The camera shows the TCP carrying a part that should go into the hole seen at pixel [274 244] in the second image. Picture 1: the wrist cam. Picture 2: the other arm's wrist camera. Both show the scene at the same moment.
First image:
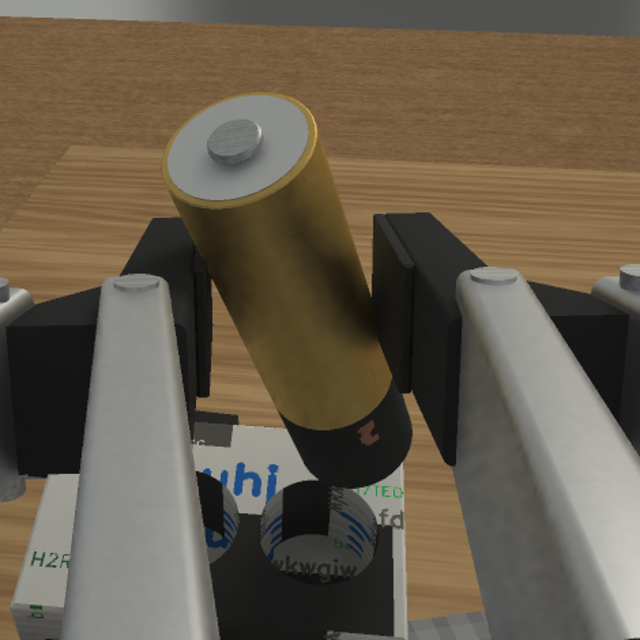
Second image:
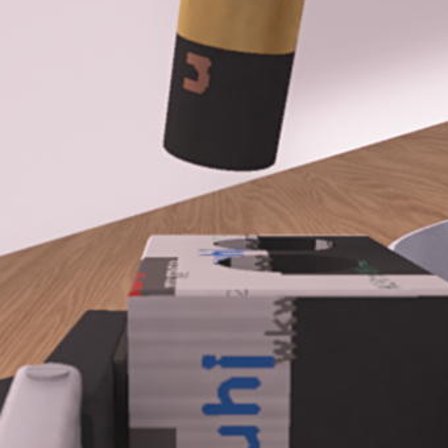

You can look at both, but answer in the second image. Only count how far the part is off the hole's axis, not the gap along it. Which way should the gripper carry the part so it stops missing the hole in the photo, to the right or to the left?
It should carry it to the right.
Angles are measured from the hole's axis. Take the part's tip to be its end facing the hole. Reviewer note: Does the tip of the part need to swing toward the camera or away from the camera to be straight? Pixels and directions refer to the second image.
The tip needs to swing 14.9° toward the camera.
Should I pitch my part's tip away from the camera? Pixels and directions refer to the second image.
No.
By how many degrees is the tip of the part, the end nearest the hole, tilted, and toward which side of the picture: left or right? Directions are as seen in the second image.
8.6° to the left
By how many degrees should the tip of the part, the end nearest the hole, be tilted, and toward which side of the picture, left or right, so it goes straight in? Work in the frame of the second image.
8.6° to the right
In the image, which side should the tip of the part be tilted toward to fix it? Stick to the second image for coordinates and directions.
Right
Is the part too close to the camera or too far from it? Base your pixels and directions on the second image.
Too far
